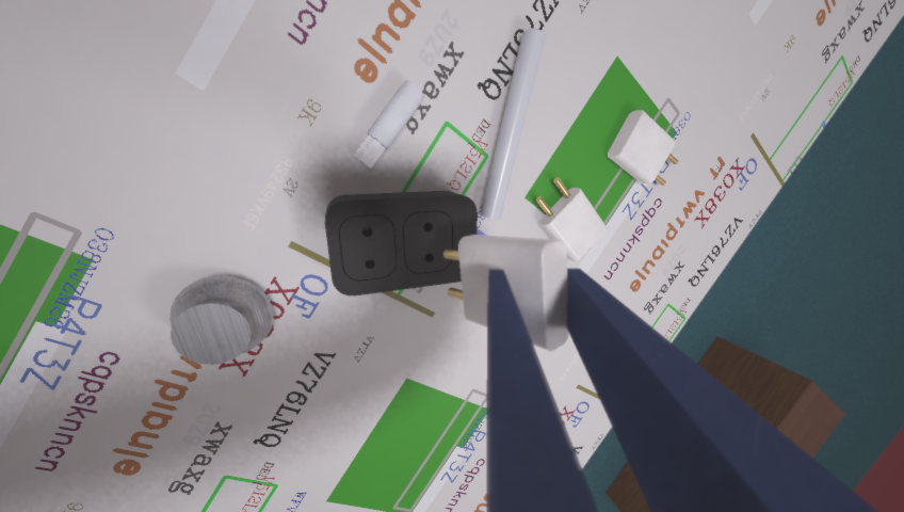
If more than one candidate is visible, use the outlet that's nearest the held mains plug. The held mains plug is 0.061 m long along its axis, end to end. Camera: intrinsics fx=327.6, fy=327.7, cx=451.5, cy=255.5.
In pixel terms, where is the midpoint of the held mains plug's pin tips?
(448, 272)

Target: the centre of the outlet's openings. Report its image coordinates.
(428, 242)

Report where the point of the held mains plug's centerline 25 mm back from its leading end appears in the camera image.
(483, 280)

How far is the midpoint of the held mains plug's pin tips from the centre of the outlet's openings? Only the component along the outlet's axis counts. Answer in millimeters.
42.0 mm

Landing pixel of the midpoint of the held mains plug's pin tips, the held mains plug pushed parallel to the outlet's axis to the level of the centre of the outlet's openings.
(426, 250)

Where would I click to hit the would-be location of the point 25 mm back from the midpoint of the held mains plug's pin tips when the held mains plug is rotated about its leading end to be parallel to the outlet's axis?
(467, 292)

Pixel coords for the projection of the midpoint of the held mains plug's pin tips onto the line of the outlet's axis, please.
(451, 263)

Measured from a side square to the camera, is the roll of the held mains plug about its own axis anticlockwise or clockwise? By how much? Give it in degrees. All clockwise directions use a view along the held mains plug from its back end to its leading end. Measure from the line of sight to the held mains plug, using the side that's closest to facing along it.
22° anticlockwise

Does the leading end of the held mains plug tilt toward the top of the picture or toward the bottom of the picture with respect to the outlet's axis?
down

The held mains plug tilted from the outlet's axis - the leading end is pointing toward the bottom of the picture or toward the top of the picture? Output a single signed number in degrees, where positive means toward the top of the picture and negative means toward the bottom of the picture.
-8

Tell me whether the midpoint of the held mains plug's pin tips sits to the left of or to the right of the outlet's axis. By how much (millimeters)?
1.5 mm left

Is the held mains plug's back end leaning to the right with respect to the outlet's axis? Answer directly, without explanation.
yes

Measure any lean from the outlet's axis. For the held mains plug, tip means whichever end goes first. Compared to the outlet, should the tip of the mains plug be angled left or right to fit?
Right.

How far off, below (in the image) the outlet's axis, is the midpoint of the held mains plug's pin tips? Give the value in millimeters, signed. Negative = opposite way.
4.6

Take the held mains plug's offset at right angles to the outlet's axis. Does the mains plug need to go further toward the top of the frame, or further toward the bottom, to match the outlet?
Further toward the top
